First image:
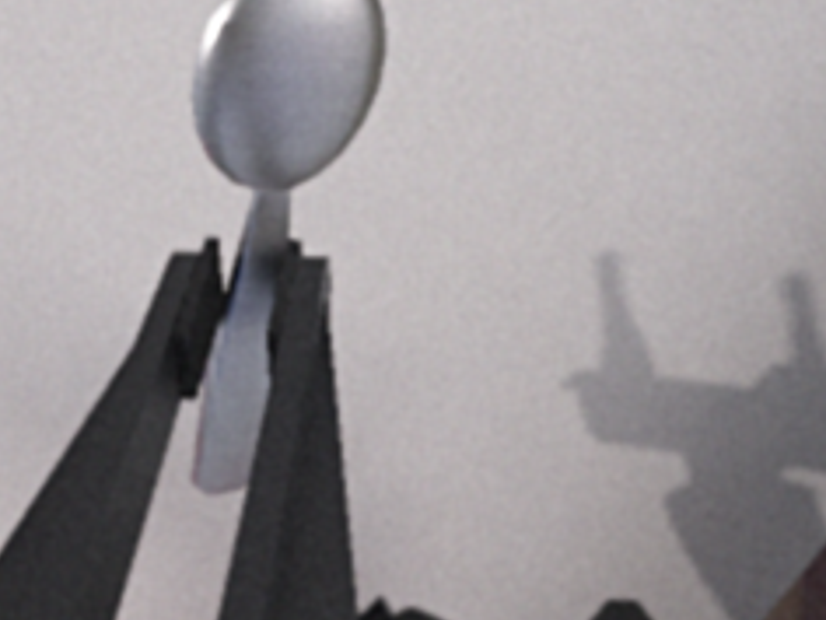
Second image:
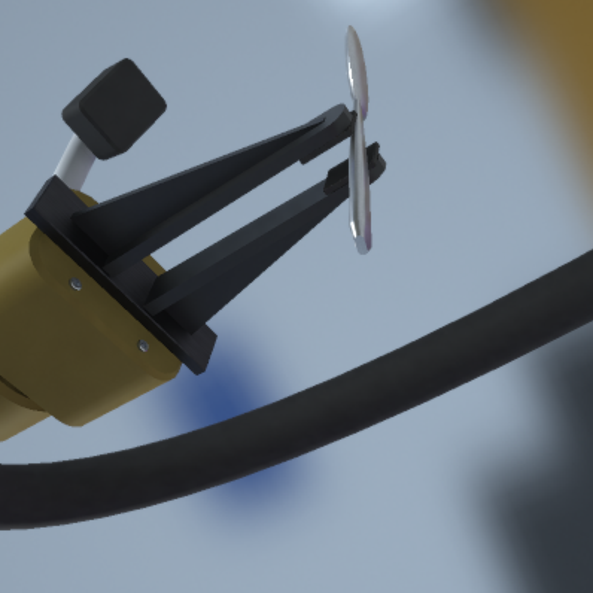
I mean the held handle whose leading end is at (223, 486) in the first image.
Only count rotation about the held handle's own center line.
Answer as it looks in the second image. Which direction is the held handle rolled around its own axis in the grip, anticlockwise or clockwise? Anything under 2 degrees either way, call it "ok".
clockwise
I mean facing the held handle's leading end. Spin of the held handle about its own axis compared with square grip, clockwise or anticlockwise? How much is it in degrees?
clockwise, 23 degrees
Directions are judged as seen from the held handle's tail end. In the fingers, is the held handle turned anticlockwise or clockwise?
anticlockwise
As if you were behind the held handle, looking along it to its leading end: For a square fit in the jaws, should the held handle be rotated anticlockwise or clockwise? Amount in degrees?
clockwise, 23 degrees
